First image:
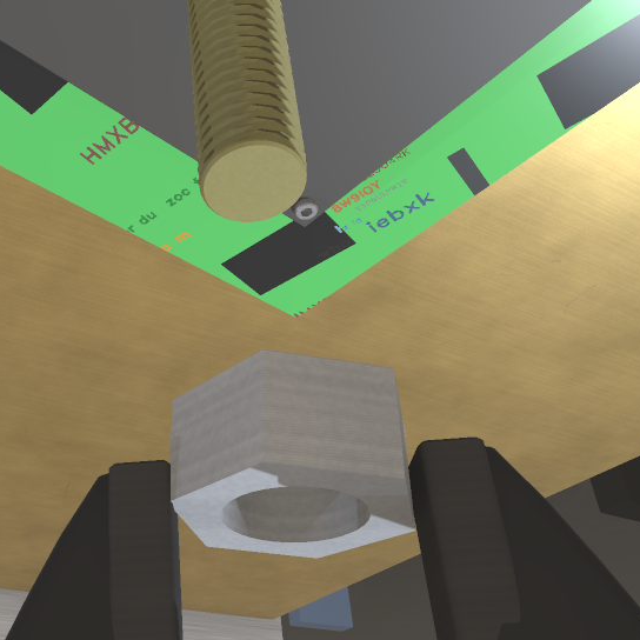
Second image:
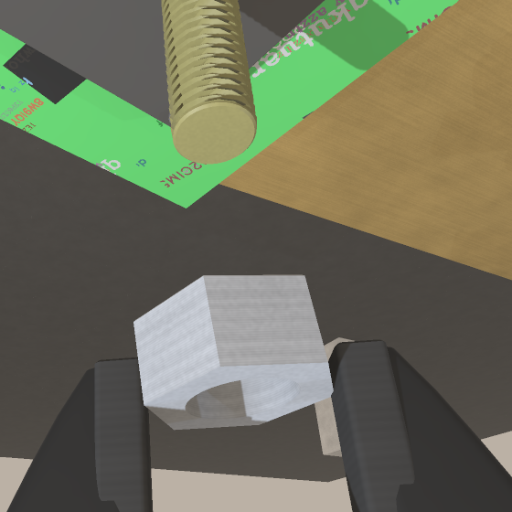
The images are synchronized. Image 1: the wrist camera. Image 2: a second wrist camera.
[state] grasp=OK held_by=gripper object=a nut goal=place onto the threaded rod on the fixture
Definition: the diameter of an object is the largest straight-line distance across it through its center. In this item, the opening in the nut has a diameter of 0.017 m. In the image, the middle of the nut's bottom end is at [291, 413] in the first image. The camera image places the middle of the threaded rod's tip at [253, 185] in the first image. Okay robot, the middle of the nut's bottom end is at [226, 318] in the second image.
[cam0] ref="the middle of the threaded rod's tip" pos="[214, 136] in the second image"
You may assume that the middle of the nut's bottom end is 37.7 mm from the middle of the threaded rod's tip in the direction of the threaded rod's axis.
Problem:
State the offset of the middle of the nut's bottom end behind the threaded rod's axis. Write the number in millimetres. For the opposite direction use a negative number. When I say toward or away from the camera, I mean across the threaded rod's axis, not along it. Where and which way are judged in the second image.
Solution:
-1.1
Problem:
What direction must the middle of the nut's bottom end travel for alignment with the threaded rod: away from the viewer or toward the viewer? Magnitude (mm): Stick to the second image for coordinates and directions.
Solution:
Away, 1.1 mm
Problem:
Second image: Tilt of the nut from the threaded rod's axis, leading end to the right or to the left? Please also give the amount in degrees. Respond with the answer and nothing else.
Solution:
Left, 4°
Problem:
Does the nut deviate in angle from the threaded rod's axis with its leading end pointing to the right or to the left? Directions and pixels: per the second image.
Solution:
Left
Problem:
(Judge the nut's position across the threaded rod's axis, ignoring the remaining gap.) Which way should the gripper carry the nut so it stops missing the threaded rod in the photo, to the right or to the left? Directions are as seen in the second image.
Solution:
It should carry it to the right.
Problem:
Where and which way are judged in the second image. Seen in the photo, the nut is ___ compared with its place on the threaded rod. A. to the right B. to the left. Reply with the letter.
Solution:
B
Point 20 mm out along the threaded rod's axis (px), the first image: [265, 295]
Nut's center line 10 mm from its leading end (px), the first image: [293, 488]
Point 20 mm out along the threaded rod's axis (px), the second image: [225, 227]
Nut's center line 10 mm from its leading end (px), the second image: [237, 377]
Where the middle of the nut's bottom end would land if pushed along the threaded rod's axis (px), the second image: [206, 133]
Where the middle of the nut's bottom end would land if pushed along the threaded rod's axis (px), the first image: [264, 190]
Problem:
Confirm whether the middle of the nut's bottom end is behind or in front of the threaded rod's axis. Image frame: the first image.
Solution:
Behind
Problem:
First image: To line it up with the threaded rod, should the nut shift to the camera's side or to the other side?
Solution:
the camera's side
